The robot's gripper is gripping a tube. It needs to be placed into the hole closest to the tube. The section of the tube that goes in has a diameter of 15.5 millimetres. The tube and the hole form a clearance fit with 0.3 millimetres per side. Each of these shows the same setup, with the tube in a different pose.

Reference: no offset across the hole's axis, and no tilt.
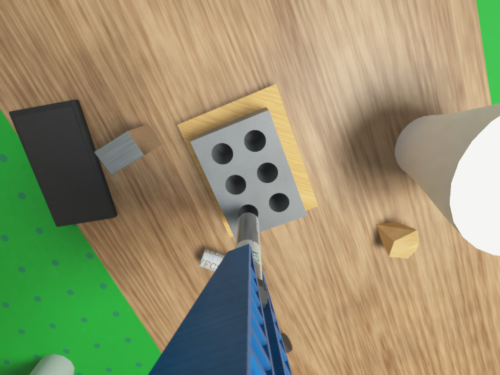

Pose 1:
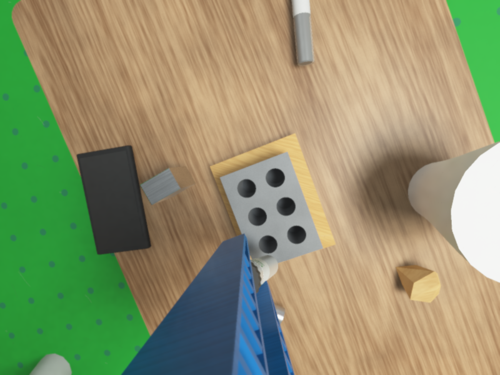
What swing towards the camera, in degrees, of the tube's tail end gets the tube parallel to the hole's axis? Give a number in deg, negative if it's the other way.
-15

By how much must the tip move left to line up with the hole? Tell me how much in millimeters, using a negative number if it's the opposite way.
1.9

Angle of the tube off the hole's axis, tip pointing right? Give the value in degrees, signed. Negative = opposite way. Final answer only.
9
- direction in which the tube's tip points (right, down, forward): [0.22, 0.17, 0.96]

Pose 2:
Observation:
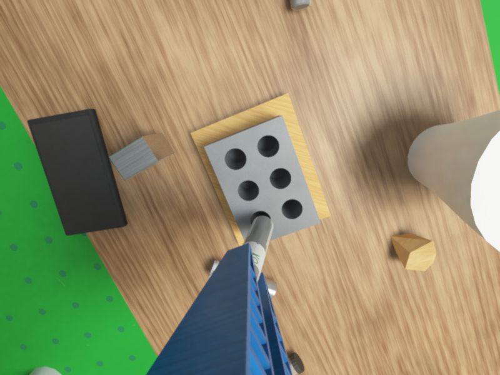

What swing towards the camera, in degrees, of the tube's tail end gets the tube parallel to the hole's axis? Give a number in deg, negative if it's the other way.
3

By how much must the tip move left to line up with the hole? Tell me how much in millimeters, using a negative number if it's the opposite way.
1.7

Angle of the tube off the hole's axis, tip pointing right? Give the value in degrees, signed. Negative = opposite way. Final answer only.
10
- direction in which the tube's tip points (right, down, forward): [0.19, -0.29, 0.94]

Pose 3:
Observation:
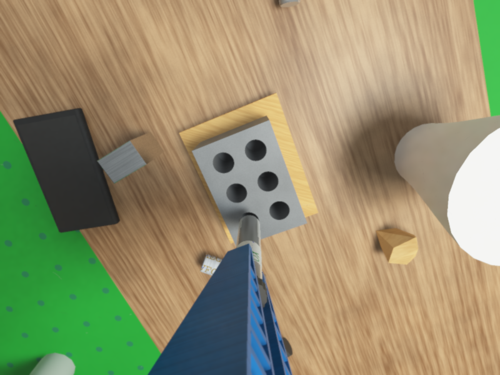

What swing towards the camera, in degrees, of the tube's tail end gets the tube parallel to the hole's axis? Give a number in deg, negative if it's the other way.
-2

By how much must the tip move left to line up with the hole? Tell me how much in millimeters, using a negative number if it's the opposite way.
0.3

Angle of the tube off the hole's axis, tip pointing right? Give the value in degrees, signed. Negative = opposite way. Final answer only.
1
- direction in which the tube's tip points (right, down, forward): [0.01, -0.28, 0.96]

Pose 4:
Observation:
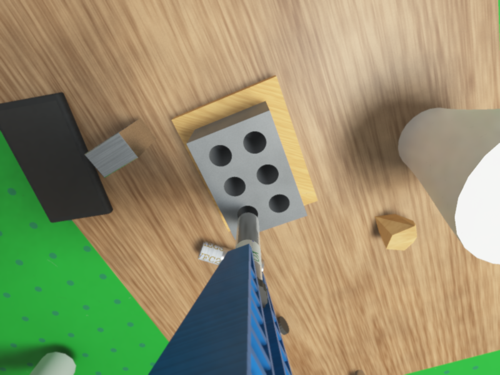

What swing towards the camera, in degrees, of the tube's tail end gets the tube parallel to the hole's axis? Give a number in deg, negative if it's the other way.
-7

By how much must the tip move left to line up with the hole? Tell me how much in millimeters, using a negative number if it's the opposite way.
0.2

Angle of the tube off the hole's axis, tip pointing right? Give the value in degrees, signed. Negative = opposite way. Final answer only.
1
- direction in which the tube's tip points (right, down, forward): [0.00, -0.32, 0.95]
